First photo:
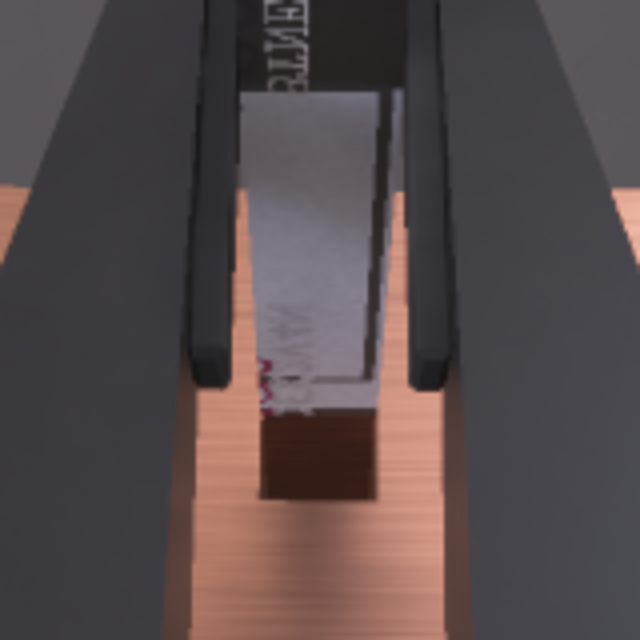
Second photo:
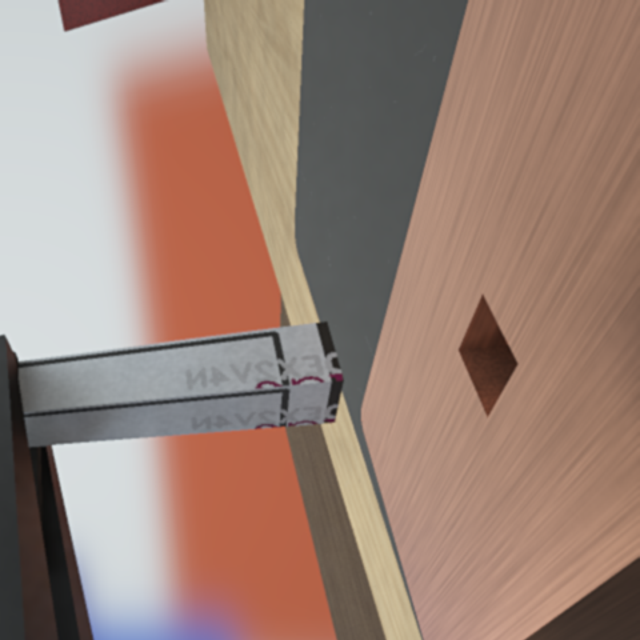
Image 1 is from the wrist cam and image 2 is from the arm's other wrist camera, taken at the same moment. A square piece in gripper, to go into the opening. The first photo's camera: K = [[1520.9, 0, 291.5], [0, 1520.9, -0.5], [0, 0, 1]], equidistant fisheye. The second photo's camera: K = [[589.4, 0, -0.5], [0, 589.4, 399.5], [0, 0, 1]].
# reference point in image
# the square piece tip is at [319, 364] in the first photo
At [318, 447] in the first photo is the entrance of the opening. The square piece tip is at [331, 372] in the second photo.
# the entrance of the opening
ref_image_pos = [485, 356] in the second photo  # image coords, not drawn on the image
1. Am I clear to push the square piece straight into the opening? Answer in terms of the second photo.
Yes. It's lined up and straight, so slide it straight in.

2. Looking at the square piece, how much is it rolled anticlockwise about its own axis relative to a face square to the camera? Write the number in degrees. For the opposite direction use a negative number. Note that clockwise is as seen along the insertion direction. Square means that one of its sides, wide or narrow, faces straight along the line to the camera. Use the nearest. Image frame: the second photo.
36
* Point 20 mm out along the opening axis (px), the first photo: [319, 348]
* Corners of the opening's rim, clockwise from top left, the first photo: [261, 395], [376, 396], [378, 501], [258, 500]
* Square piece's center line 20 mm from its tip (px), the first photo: [320, 239]
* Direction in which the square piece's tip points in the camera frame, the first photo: [0.01, 0.67, 0.75]
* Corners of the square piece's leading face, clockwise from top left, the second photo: [327, 321], [343, 380], [334, 422], [320, 366]
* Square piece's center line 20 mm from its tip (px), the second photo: [177, 388]
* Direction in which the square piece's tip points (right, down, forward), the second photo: [0.94, -0.10, -0.32]
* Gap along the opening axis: 17 mm
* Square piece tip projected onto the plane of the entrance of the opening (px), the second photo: [485, 356]
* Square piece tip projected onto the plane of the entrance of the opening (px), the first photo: [318, 448]

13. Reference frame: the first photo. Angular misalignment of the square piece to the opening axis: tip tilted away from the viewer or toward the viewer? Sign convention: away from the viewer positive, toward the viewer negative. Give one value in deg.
0
